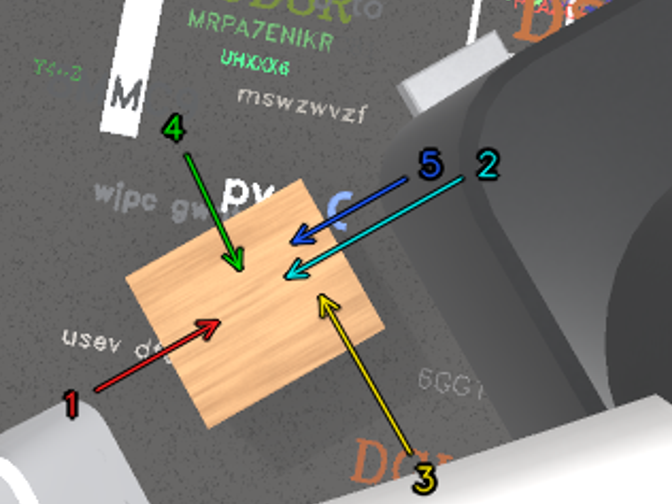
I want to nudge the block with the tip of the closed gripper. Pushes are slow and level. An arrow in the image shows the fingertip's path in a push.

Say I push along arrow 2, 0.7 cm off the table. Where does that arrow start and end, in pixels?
From (461, 178) to (288, 276)

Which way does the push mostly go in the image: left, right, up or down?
left

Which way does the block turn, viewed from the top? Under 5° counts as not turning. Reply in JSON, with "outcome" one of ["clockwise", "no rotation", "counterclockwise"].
{"outcome": "no rotation"}
